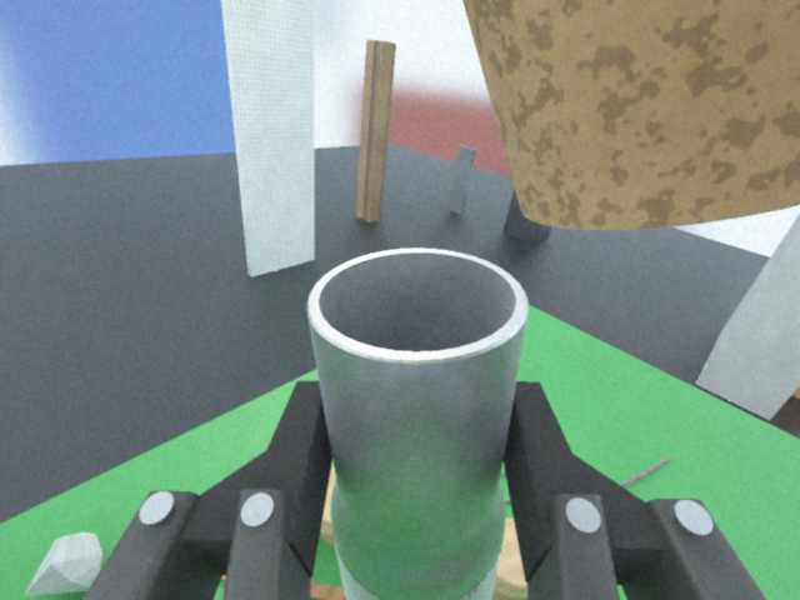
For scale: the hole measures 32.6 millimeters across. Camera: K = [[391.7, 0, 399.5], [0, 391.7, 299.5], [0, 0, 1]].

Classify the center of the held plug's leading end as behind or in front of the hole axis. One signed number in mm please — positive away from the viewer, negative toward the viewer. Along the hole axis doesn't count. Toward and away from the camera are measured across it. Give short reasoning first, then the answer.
Leading end at (667,180), hole at (416,291)
Gap along the axis ≈ 22.7 mm
Pushed straight in, it lands at (608,364)
Its miss has a component of 46.1 px toward the viewer
Scale that way ≈ 3.76 px/mm
Offset = 46.1 / 3.76 = 12.3 mm
Answer: -12.3
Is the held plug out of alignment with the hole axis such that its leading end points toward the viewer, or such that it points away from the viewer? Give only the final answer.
Toward
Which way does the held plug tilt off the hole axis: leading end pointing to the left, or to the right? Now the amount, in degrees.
15 degrees right
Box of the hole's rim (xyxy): [318, 252, 515, 351]
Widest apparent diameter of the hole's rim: 197 px
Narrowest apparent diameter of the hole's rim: 100 px
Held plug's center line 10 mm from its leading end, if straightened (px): (707,56)
